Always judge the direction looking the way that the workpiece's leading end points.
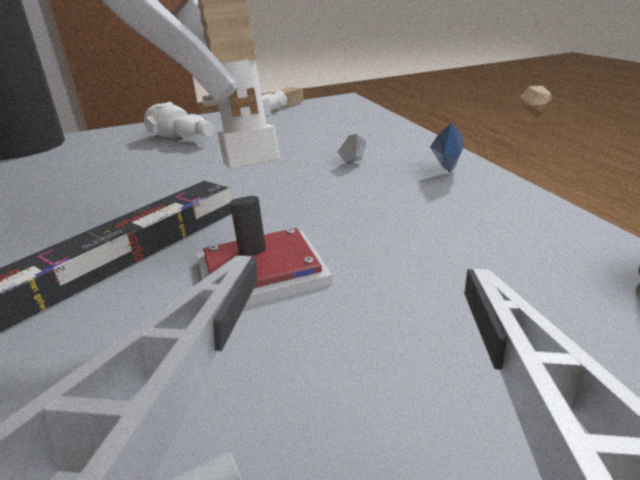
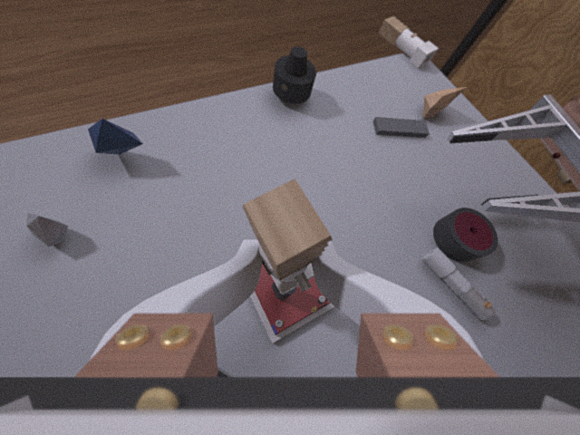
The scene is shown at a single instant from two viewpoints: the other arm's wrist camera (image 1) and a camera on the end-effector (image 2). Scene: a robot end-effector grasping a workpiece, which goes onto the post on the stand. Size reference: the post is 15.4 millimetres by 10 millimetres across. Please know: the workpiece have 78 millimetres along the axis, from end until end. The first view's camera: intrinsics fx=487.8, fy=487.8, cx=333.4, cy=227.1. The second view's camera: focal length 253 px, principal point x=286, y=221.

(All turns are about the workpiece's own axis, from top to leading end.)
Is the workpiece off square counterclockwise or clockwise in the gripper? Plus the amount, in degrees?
counterclockwise, 29°
